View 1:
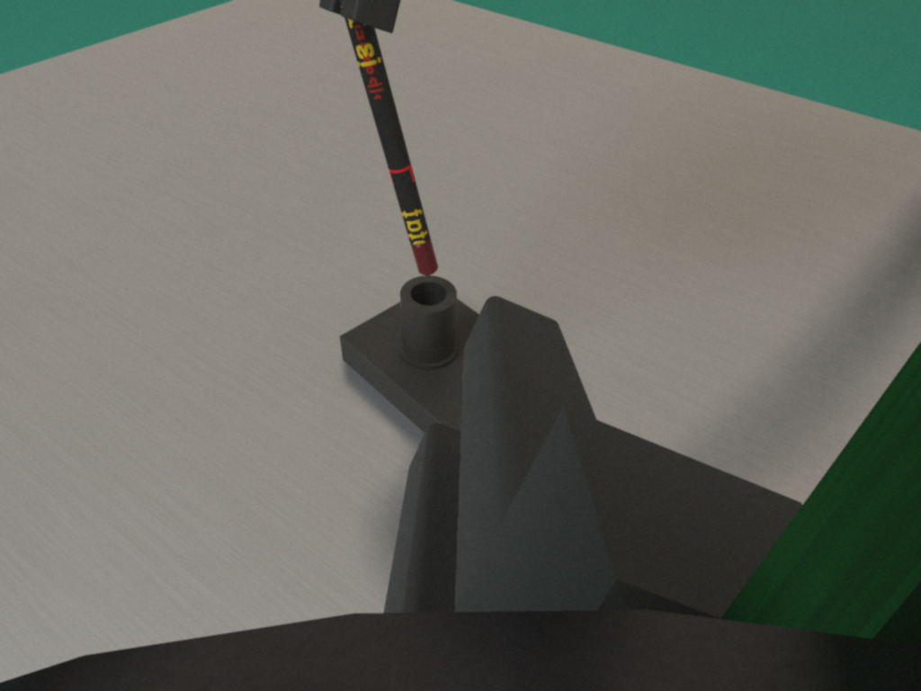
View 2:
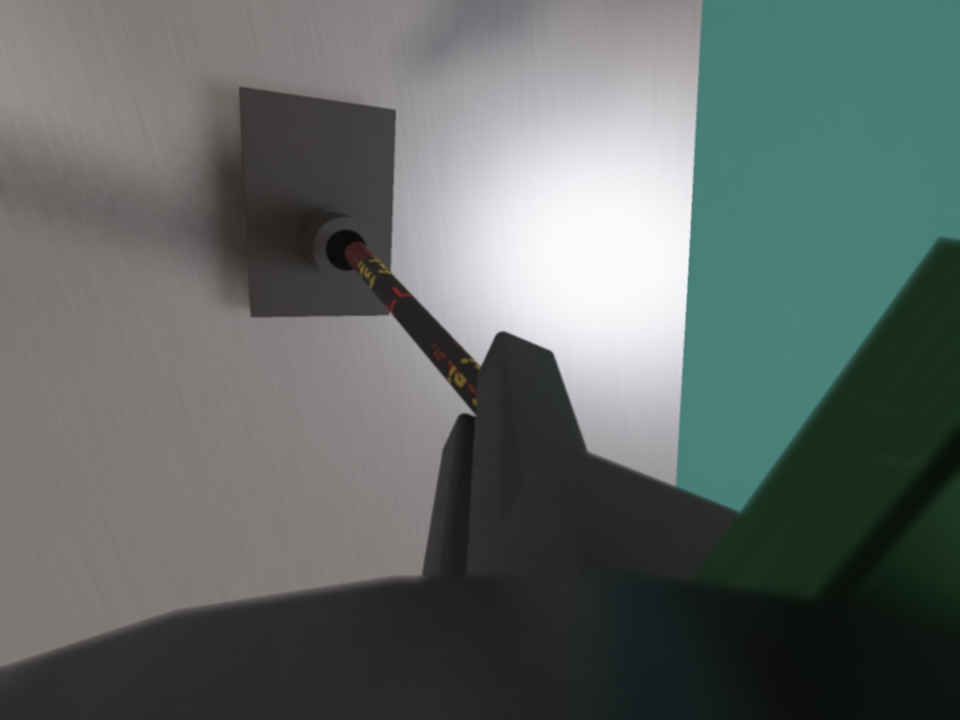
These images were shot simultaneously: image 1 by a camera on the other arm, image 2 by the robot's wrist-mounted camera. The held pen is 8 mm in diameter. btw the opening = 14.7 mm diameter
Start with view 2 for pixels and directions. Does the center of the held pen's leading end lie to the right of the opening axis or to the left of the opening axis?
right
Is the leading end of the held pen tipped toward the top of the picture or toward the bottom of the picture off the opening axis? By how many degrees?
13 degrees up
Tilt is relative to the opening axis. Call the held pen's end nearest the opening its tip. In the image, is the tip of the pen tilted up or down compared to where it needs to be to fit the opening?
up
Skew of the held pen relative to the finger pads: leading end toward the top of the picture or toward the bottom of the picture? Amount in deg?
0 degrees
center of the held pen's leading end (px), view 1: (428, 270)
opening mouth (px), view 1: (428, 293)
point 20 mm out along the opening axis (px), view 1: (428, 253)
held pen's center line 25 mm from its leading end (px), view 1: (413, 215)
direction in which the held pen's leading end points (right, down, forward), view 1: [0.20, 0.74, 0.64]
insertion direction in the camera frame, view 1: [-0.04, 0.71, 0.71]
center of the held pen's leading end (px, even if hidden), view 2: (355, 252)
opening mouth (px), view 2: (346, 250)
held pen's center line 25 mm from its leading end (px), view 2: (380, 280)
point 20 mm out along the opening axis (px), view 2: (357, 258)
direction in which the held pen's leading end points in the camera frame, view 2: [-0.48, -0.49, 0.73]
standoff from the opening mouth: 13 mm
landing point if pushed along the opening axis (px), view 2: (348, 247)
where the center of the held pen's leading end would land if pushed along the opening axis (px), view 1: (428, 295)
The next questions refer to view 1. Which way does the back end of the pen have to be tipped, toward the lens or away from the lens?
Toward the lens
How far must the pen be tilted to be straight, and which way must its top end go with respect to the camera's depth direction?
5 degrees, top end toward the camera
